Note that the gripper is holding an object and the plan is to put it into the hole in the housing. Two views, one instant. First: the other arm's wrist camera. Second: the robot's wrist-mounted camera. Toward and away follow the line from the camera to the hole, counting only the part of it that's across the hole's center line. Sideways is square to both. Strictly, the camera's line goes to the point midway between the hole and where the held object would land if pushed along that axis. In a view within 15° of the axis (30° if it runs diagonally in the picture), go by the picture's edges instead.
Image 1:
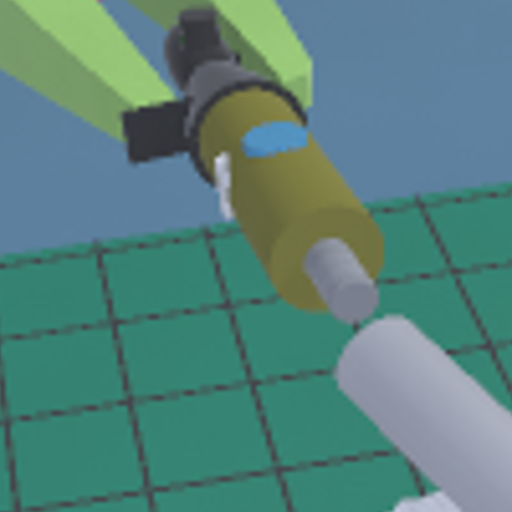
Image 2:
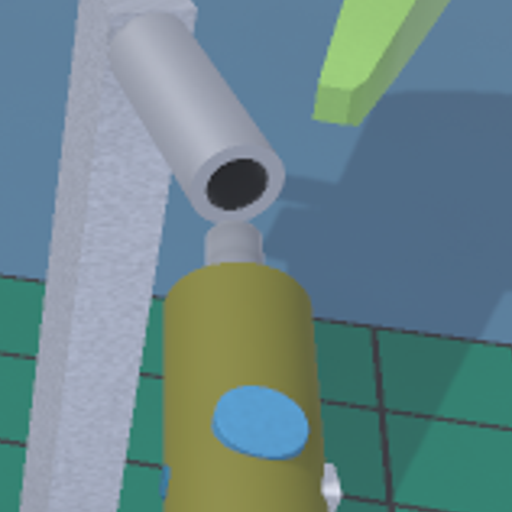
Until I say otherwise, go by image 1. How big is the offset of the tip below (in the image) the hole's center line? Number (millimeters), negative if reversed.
-2.2

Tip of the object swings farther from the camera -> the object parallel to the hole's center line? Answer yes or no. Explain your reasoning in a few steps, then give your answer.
Tip at (355, 302)
50 mm back along its center line: (225, 101)
If it were straight, that would be at (103, 65)
The difference has a component of 96.8 px farther from the camera
At about 6.47 px/mm, that's 96.8 / 6.47 = 15.0 mm
Its rear end leans asin(15.0 / 50) = 17° that way, so its tip points closer to the camera
So: yes

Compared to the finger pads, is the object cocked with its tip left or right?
left

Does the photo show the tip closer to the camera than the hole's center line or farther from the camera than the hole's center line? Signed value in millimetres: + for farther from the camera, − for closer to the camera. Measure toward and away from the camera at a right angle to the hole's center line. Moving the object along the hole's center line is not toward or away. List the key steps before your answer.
Image 1: tip at (355, 302), hole at (376, 356)
Image 2: tip at (233, 238), hole at (237, 184)
Let g be the gap along the axis, d the offset away from image 1's camera, and s the offset downward in image 1
s ≈ -2.2 mm
In image 1 it looks 4.9 mm out along the axis: 0.81 g - 0.59 d - 0.01 s = 4.9
In image 2 it looks -2.7 mm across the axis (right is positive): -0.93 d + 0.38 s = -2.7
Solving: g = 7.5 mm, d = 2.0 mm
So: +2.0

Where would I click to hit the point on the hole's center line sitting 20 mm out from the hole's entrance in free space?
(256, 240)

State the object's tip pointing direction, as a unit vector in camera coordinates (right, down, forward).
[0.22, 0.48, -0.85]

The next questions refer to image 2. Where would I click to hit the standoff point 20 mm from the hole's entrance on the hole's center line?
(325, 320)

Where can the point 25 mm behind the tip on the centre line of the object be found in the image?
(243, 467)

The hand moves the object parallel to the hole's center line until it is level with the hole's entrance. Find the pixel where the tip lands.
(204, 190)

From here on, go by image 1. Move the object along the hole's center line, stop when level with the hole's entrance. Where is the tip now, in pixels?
(403, 347)

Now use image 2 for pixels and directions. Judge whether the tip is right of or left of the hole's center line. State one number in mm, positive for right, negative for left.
-2.7

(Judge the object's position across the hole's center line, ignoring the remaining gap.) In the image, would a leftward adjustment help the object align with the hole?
No
